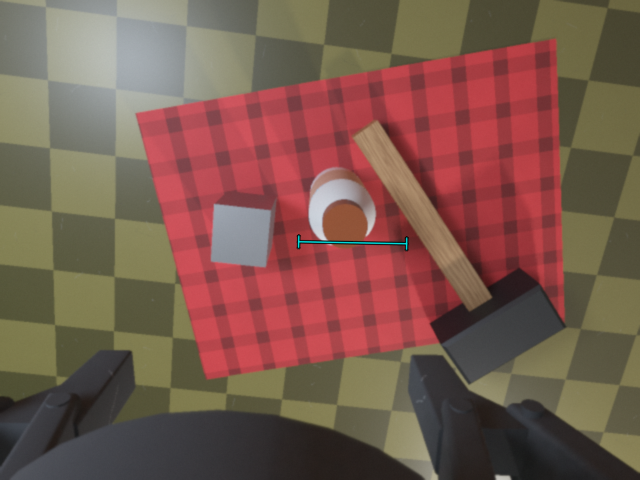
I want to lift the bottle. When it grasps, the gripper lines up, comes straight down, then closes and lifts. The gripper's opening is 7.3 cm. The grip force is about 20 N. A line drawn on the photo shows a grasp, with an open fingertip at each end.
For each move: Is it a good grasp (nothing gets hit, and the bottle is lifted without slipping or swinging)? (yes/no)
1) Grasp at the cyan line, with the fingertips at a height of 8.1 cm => no
